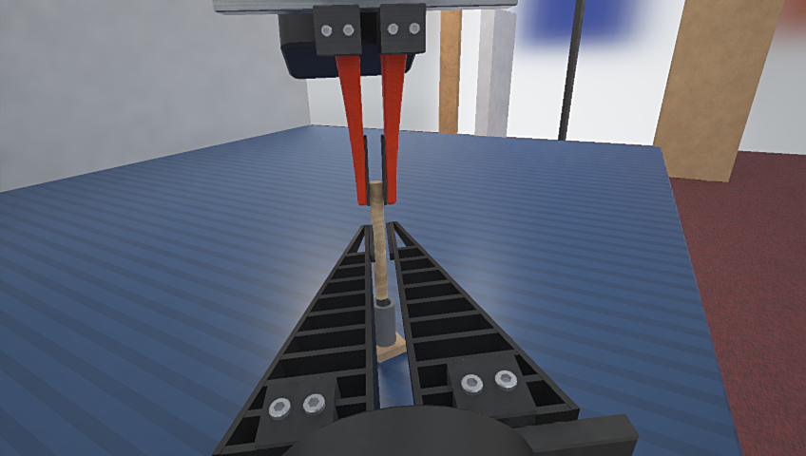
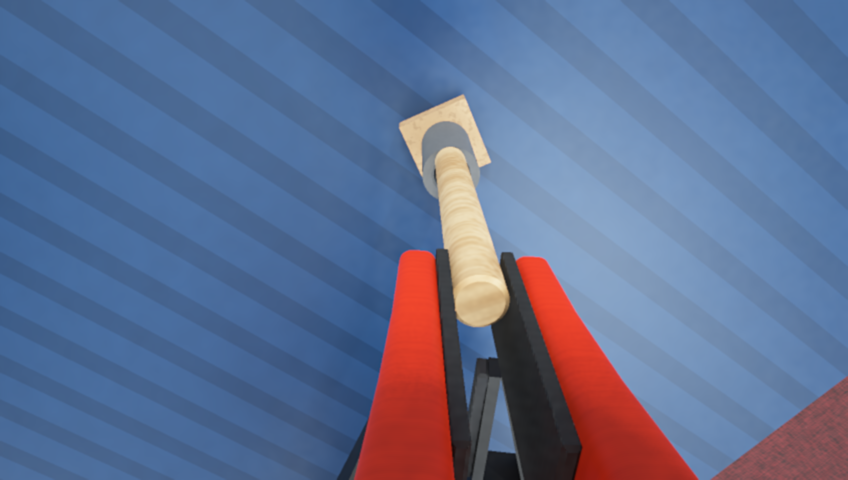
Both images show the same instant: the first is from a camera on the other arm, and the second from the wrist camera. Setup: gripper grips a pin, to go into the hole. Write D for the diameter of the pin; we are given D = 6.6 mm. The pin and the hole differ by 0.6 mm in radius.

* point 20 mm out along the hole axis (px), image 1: [381, 269]
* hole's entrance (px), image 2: [451, 175]
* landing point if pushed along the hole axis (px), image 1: [381, 298]
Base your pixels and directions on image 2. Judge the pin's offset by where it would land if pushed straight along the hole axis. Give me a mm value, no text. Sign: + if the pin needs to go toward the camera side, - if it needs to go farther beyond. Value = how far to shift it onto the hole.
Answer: -3
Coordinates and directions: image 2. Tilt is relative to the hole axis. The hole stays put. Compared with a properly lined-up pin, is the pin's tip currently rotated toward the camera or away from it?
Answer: The tip is rotated 3° away from the camera.
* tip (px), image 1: [381, 297]
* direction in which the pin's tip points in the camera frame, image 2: [-0.01, -0.37, 0.93]
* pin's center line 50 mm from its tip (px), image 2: [469, 251]
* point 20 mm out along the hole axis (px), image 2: [457, 208]
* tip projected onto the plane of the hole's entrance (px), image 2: [449, 160]
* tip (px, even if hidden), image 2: [450, 161]
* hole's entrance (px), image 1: [383, 302]
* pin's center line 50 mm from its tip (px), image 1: [377, 210]
